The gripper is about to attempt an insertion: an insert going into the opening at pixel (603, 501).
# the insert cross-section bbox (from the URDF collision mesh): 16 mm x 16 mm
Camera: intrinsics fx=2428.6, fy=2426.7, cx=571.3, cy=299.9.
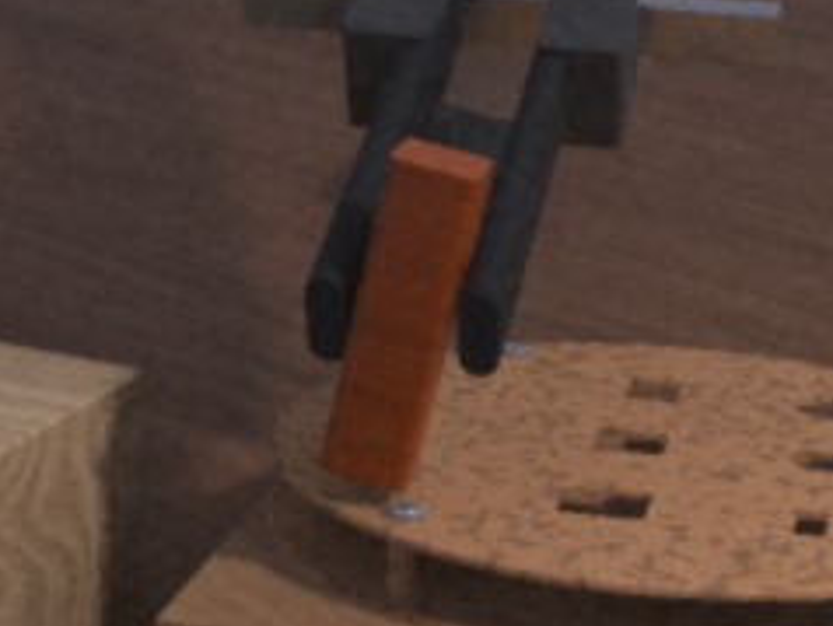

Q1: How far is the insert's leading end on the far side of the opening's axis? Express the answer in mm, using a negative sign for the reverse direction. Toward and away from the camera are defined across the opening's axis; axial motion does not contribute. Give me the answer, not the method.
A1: -4.2
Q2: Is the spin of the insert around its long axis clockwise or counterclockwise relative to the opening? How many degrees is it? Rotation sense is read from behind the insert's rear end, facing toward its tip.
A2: counterclockwise, 1°
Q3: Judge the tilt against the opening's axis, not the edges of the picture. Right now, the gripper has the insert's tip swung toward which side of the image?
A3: Left
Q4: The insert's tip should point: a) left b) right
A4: b
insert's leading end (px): (368, 466)
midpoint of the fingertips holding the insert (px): (401, 328)
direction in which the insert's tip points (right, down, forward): [-0.24, 0.92, 0.30]
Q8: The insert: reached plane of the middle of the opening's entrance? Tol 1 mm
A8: no
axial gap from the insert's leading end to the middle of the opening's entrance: 5.6 mm
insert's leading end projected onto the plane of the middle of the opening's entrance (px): (367, 496)
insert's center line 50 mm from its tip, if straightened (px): (380, 193)
